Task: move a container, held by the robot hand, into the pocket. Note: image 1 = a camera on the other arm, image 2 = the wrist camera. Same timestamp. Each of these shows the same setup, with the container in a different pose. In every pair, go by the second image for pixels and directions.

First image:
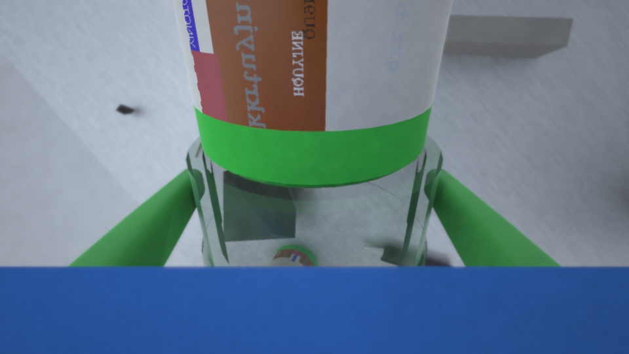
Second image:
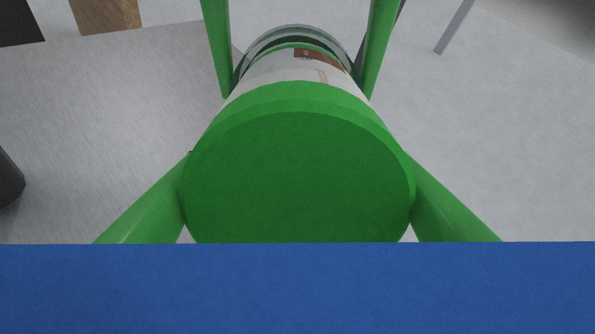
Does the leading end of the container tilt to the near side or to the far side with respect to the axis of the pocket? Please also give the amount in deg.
0°
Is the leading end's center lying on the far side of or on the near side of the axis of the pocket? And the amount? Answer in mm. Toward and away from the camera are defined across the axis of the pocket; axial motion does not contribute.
Near side, 0.5 mm
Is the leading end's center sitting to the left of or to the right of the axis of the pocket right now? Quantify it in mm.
Right, 0.4 mm
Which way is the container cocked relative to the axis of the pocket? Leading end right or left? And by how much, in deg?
0°
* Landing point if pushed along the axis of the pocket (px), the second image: [296, 105]

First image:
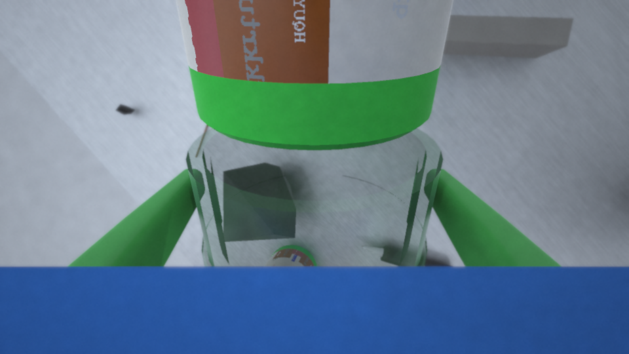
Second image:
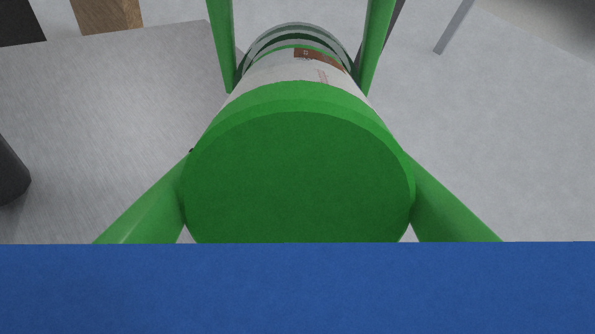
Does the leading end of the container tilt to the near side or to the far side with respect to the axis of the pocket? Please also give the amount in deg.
0°
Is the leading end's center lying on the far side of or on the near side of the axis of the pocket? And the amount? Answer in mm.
0.0 mm
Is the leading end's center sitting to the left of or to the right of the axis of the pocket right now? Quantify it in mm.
0.0 mm
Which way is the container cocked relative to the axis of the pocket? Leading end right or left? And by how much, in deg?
0°
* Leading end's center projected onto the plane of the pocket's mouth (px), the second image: [296, 100]
